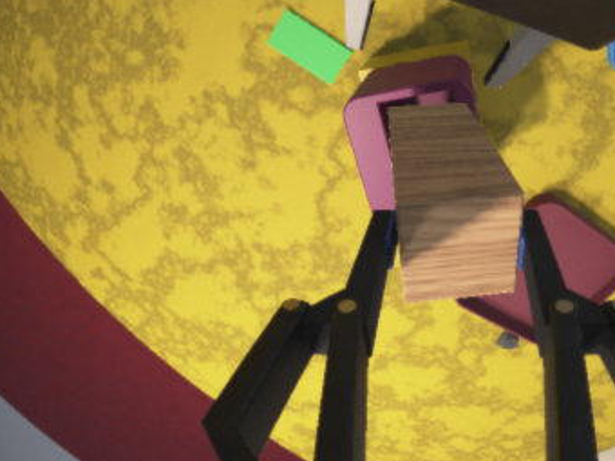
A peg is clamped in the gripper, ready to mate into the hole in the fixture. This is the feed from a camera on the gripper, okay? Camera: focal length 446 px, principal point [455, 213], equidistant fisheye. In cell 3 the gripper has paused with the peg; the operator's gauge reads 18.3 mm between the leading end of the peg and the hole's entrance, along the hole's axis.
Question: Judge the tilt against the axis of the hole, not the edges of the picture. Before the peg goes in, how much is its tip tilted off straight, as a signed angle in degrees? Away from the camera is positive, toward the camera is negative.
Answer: +4°

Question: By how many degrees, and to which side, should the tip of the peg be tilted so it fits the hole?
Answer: 9° to the right

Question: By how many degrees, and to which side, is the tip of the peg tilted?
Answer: 9° to the left

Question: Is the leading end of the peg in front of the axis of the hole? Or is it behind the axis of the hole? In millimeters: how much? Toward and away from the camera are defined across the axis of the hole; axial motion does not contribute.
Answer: In front, 3 mm

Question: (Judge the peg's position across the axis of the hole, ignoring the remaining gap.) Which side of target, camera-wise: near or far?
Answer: Near.

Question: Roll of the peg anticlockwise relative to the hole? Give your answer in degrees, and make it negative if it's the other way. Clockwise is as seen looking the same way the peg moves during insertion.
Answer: -10

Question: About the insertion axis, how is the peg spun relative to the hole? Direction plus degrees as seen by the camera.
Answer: CW 10°
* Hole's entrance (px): [422, 131]
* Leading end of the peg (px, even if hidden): [427, 140]
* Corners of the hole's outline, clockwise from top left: [378, 103], [452, 90], [464, 158], [395, 169]
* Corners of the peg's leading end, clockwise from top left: [390, 108], [463, 104], [462, 170], [394, 175]
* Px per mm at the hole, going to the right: 1.8
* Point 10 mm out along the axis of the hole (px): [421, 138]
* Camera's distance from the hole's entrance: 24.9 cm
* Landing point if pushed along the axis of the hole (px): [429, 127]
